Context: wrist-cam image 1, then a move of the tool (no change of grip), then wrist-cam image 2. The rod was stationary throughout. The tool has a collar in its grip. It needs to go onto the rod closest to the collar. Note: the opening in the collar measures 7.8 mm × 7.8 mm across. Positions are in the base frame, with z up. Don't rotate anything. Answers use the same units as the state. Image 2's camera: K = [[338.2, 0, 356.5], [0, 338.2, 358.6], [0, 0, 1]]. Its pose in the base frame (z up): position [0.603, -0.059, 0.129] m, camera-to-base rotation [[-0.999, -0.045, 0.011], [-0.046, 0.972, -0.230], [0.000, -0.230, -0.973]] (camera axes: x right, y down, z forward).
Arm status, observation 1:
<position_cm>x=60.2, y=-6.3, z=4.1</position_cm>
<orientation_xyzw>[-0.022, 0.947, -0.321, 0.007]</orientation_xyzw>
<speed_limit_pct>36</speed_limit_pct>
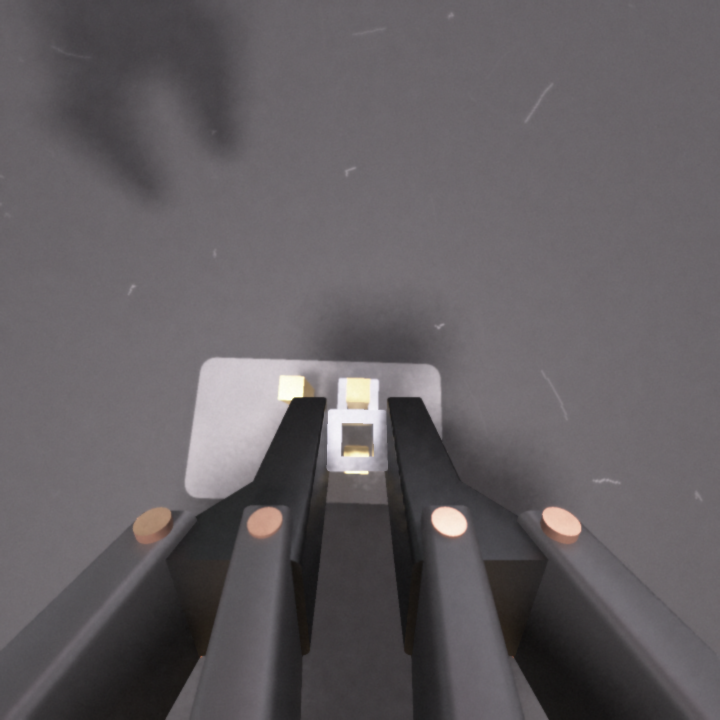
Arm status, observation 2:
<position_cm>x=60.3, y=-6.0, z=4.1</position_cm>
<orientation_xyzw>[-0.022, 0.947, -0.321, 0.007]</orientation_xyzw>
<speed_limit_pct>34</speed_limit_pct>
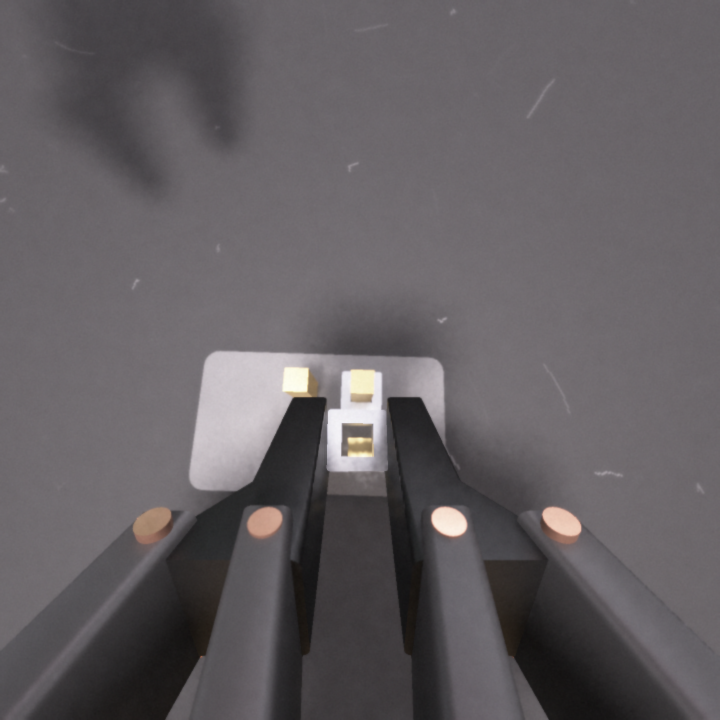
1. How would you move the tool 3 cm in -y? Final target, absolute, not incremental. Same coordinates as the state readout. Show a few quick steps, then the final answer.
Now at x=60.3, y=-6.0, z=4.1
Move by x=0.0, y=-3.0, z=0.0
x: 60.3 + 0.0 = 60.3
y: -6.0 - 3.0 = -9.0
z: 4.1 + 0.0 = 4.1
Final answer: x=60.3, y=-9.0, z=4.1
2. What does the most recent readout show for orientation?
[-0.022, 0.947, -0.321, 0.007]
